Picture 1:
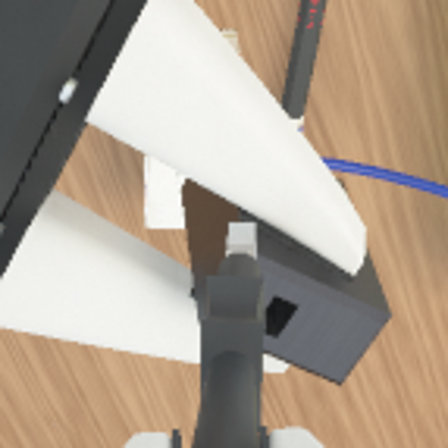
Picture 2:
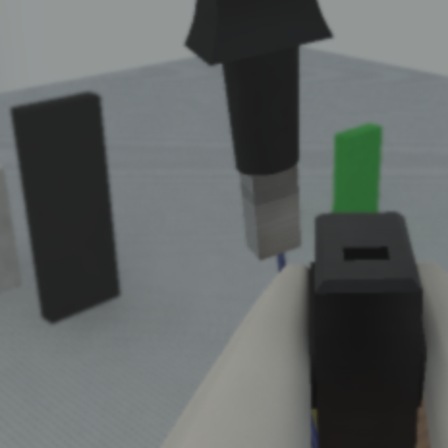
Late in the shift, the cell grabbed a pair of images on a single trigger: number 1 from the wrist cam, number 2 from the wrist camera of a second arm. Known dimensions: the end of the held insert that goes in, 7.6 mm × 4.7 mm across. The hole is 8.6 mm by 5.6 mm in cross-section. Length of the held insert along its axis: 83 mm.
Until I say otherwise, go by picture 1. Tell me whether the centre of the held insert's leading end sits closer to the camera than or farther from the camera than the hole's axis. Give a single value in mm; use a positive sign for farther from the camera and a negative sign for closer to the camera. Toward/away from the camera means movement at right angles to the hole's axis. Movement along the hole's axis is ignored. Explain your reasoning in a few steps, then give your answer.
Picture 1: tip at x=242, y=241, hole at x=276, y=317
Picture 2: tip at x=274, y=247, hole at x=366, y=253
Let g be the gap along the axis, d the offset away from picture 1's camera, and s the offset to the right in picture 1
s ≈ -3.1 mm
In picture 1 it looks -14.6 mm out along the axis: 0.55 g + 0.84 d + 0.01 s = -14.6
In picture 2 it looks 0.9 mm out along the axis: 0.9 g + 0.31 d + 0.31 s = 0.9
Solving: g = 10.4 mm, d = -24.1 mm
=> -24.1
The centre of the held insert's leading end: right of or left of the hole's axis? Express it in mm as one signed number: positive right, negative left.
-3.1
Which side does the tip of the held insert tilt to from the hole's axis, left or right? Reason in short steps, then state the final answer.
Tip at x=242, y=241
50 mm back along its center line: x=230, y=380
If it were straight, that would be at x=276, y=404
The difference has a component of 39.1 px left
At about 6.81 px/mm, that's 39.1 / 6.81 = 5.7 mm
Its rear end leans asin(5.7 / 50) = 7° that way, so its tip points right
=> Right
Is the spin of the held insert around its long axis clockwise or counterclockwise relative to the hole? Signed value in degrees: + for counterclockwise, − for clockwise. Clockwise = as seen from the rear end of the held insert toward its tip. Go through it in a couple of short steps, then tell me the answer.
Across its tip, its midline runs from x=229, y=241 to x=255, y=241
Matched to the hole, that would run from x=231, y=235 to x=253, y=247
So it's rolled about 29° counterclockwise
=> 29
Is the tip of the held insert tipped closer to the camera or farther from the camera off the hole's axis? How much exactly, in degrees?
7° farther
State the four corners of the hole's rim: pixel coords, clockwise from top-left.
x=274, y=294, x=299, y=305, x=277, y=338, x=252, y=328
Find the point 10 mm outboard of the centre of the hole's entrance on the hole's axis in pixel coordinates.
x=282, y=345
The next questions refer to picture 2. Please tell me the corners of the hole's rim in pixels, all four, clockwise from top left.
x=342, y=247, x=387, y=246, x=390, y=259, x=343, y=260
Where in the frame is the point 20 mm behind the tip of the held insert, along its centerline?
x=266, y=135
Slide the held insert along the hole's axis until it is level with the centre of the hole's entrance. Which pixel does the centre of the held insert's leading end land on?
x=276, y=302
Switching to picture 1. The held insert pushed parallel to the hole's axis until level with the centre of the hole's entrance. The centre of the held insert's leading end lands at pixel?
x=236, y=214
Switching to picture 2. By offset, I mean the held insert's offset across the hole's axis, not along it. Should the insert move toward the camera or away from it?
away
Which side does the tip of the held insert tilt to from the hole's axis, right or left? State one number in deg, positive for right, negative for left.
1
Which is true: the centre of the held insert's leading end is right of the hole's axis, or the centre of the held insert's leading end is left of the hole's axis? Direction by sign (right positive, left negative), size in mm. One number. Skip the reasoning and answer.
-16.0
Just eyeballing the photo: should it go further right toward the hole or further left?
It should go further right.
